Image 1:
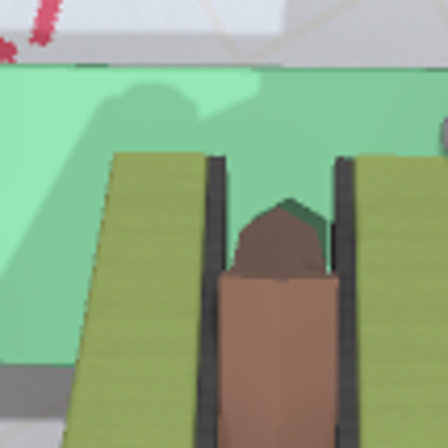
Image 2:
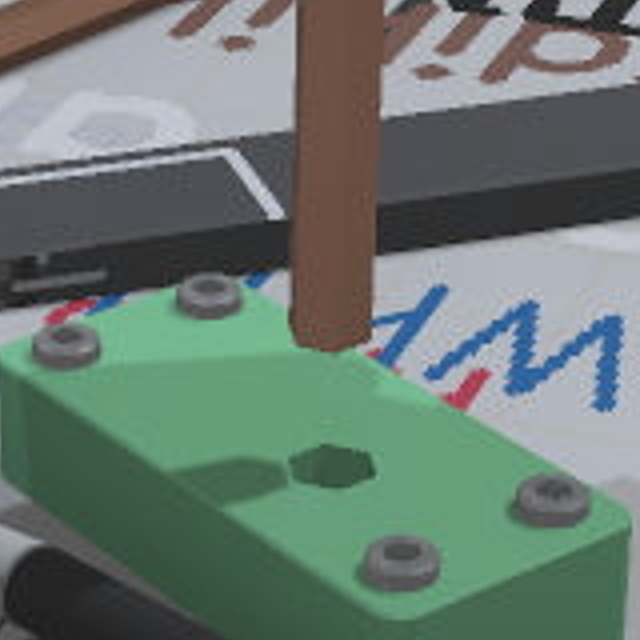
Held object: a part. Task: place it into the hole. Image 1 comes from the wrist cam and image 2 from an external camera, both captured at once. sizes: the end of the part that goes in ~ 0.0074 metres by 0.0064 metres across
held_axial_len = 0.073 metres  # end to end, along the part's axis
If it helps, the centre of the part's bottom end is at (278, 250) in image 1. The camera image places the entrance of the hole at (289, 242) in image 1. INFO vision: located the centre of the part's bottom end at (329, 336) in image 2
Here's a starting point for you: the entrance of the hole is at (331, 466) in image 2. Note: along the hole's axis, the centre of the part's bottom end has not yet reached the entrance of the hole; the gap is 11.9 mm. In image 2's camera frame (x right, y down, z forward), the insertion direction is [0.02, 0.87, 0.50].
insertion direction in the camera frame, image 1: [0.02, -0.09, 1.00]
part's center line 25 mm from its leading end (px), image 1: (278, 274)
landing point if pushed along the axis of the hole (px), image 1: (278, 237)
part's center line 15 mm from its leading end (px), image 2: (335, 171)
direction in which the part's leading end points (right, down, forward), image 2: [0.00, 0.87, 0.49]
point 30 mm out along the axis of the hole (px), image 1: (290, 278)
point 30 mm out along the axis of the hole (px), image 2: (335, 141)

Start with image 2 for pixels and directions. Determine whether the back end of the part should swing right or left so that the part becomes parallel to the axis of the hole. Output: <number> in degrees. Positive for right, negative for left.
-1

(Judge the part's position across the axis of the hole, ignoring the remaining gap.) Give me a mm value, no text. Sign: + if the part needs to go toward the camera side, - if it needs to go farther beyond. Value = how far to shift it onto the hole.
1.0

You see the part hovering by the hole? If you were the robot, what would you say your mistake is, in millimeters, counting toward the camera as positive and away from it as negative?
-1.0 mm
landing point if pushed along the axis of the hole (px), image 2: (328, 460)

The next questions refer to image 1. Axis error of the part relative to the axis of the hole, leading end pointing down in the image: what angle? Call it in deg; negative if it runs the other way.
1

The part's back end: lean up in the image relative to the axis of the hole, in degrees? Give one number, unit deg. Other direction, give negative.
1
